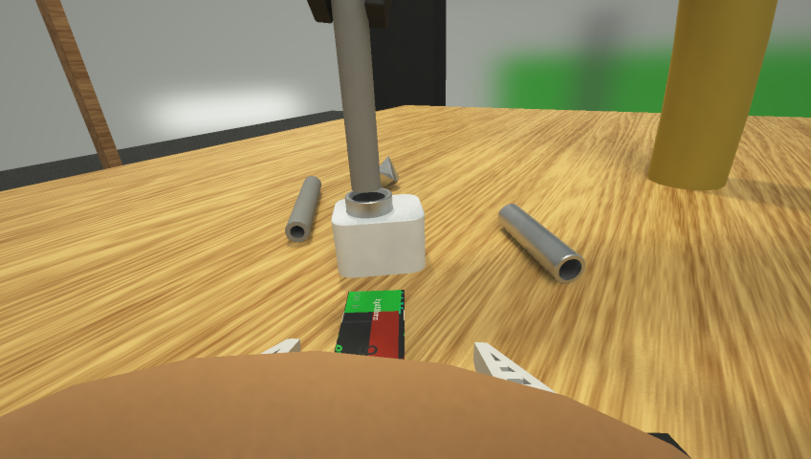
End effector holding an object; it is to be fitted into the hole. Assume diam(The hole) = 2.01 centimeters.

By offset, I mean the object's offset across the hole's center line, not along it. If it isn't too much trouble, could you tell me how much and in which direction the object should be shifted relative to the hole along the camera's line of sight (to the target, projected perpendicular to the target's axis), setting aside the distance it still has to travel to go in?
2.9 mm away from the camera
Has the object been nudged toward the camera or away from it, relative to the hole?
Toward it
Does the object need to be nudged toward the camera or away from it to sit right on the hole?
Away from it
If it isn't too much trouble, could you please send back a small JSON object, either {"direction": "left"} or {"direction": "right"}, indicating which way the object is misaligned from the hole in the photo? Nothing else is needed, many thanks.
{"direction": "left"}
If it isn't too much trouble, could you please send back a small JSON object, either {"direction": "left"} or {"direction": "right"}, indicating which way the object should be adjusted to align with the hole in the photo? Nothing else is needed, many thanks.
{"direction": "right"}
